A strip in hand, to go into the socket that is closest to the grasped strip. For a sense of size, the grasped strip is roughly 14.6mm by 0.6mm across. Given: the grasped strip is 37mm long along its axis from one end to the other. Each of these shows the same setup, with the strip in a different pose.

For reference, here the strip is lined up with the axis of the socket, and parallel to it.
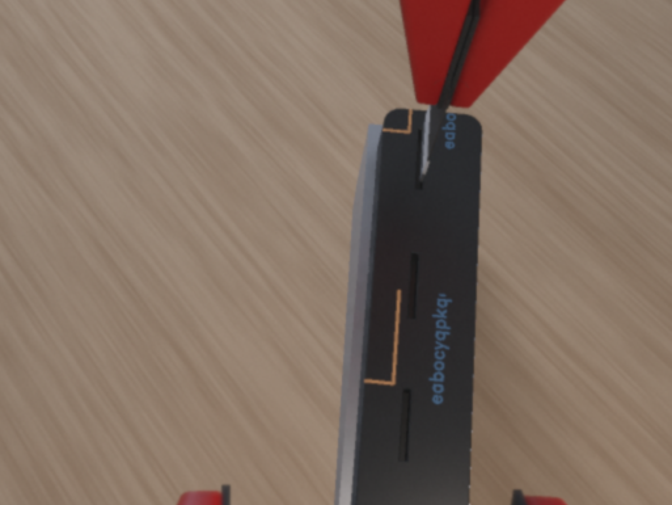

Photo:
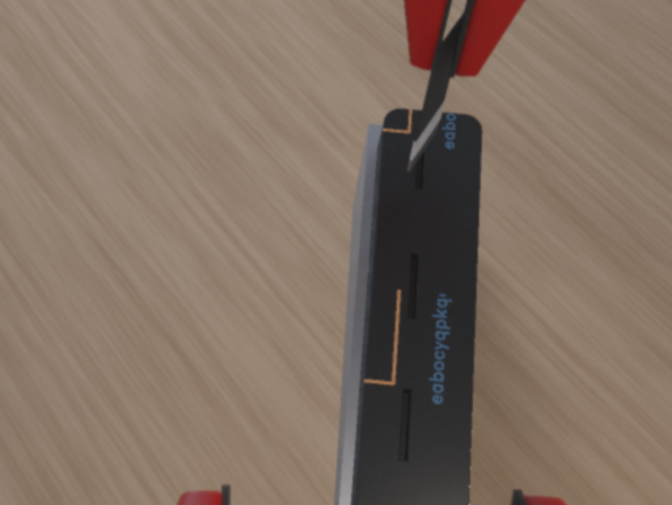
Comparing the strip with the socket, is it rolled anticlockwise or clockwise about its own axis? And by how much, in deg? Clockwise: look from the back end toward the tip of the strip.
Clockwise, 25 degrees
